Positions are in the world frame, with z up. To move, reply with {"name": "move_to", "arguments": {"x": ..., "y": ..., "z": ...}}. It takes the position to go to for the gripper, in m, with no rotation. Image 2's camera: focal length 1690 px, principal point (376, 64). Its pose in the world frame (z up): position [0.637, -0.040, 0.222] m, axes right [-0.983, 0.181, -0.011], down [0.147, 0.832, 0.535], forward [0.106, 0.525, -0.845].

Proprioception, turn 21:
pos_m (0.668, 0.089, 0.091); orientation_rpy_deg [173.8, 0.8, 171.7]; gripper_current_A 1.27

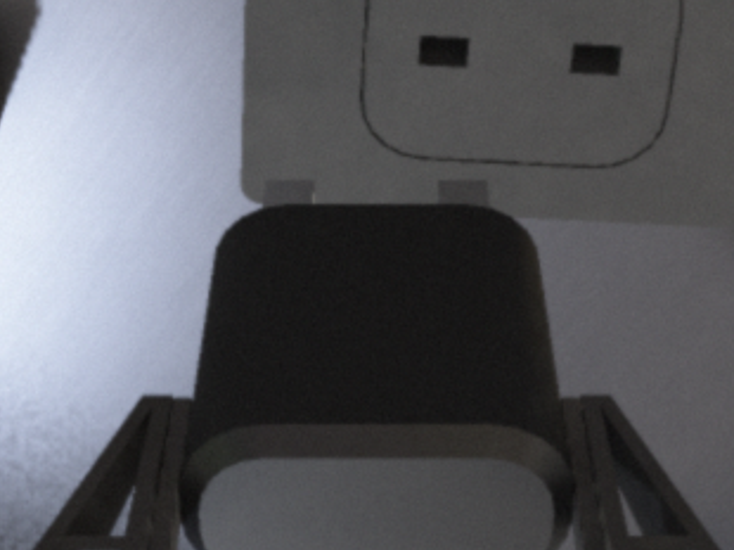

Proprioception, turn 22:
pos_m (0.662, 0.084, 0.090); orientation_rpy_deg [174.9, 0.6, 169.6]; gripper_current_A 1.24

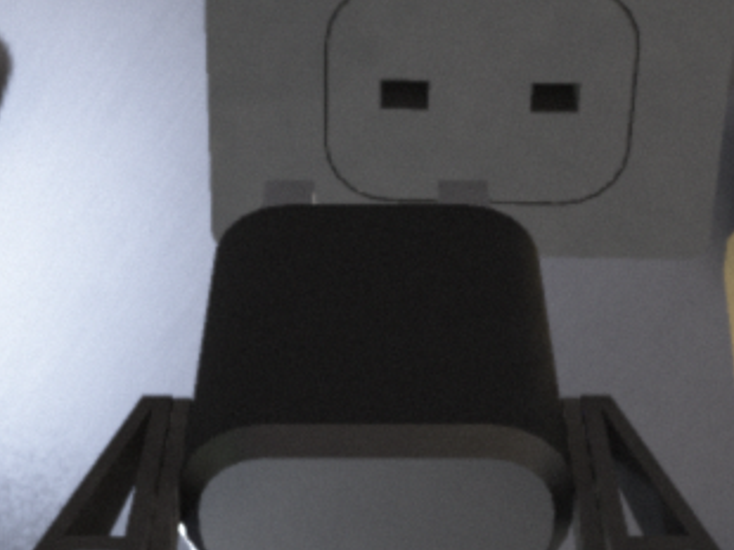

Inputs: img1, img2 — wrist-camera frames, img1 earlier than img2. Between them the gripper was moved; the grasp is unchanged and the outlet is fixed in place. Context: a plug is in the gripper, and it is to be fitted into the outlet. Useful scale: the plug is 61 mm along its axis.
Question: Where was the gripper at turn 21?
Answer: (0.668, 0.089, 0.091)
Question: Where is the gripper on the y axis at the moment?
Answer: 0.084 m
